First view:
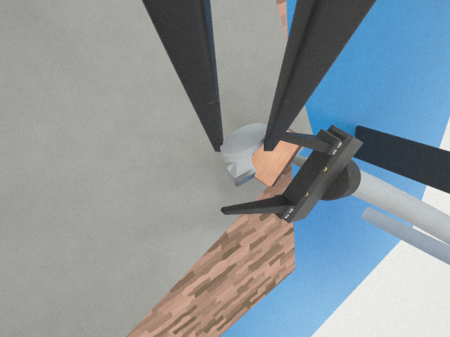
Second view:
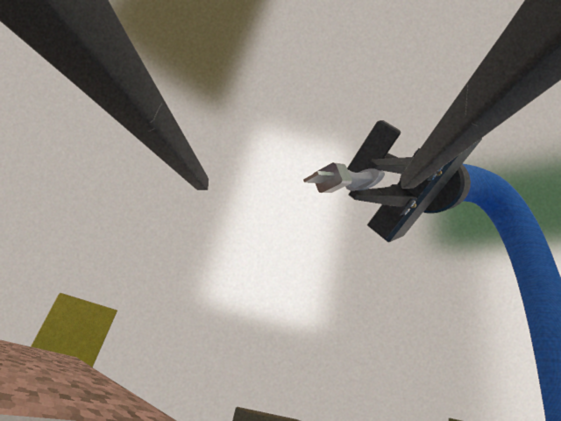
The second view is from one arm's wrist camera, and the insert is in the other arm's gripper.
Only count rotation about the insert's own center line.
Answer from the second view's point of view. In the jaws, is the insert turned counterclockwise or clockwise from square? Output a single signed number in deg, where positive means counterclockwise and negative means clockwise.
-30
